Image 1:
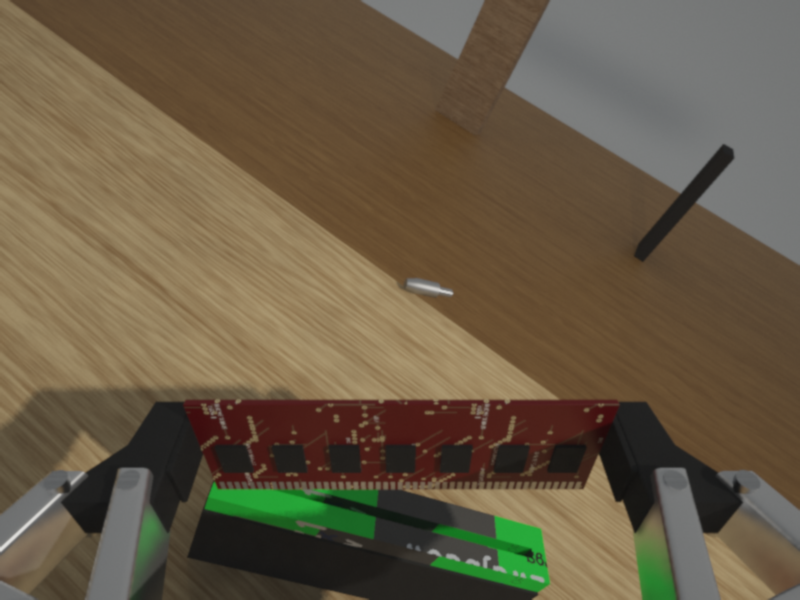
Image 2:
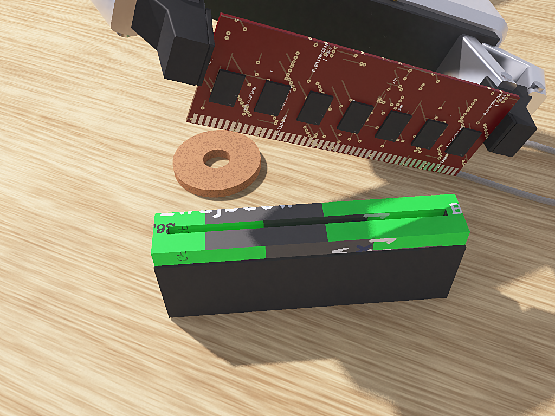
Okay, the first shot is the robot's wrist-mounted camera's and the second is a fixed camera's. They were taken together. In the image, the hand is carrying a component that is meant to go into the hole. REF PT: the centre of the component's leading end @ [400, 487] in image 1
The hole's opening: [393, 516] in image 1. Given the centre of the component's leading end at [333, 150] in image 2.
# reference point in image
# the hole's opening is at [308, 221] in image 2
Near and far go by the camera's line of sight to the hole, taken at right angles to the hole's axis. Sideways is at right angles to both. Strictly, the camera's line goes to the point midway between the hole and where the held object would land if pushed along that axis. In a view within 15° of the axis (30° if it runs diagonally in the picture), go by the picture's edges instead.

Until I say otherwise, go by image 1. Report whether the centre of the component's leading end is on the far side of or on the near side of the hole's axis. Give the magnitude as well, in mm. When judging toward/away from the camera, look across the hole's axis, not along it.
Near side, 10.1 mm

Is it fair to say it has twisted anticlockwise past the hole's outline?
Yes

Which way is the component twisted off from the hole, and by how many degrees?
Counterclockwise, 4°
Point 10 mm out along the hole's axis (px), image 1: [405, 501]
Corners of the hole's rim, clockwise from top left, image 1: [241, 470], [529, 547], [530, 558], [237, 481]
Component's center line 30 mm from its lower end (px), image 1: [401, 419]
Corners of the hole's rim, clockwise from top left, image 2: [170, 226], [443, 208], [445, 215], [170, 234]
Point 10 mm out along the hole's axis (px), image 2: [309, 202]
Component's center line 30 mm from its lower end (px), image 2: [375, 77]
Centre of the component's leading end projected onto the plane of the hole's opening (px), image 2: [328, 205]
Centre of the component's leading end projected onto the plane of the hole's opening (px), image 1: [366, 531]

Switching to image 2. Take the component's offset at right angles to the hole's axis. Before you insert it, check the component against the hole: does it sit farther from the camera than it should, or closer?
Farther

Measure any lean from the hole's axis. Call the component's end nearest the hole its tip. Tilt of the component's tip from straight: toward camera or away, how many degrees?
Toward, 4°
